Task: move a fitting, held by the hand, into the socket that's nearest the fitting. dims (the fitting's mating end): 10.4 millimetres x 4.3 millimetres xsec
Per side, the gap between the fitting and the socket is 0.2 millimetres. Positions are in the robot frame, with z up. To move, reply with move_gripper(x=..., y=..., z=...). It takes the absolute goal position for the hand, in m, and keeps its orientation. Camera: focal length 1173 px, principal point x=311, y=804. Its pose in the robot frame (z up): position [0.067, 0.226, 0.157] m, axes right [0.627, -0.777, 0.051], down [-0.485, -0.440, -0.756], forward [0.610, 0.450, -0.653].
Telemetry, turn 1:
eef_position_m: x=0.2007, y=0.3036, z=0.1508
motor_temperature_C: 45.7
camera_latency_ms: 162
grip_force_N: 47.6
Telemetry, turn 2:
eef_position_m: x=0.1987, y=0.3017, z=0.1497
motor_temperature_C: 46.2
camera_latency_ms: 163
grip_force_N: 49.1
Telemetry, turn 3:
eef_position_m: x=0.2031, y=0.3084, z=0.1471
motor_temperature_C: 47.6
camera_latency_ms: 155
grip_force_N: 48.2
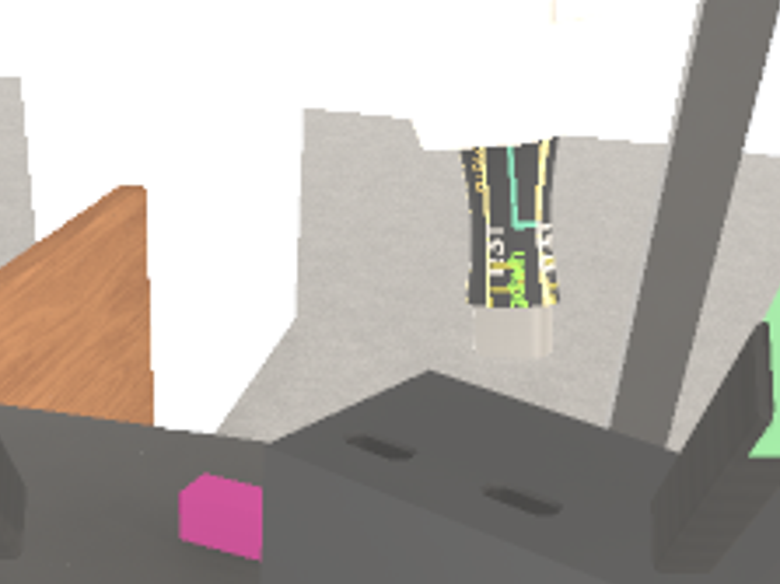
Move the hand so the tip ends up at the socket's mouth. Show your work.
Now at x=0.2031, y=0.3084, z=0.1471
Move by x=0.0049, y=-0.0022, z=-0.0208
x: 0.2031 + 0.0049 = 0.2080
y: 0.3084 - 0.0022 = 0.3062
z: 0.1471 - 0.0208 = 0.1263
Answer: move_gripper(x=0.2080, y=0.3062, z=0.1263)

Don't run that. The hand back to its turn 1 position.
move_gripper(x=0.2007, y=0.3036, z=0.1508)

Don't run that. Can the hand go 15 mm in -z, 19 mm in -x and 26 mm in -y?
move_gripper(x=0.1841, y=0.2824, z=0.1321)

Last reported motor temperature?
47.6 C
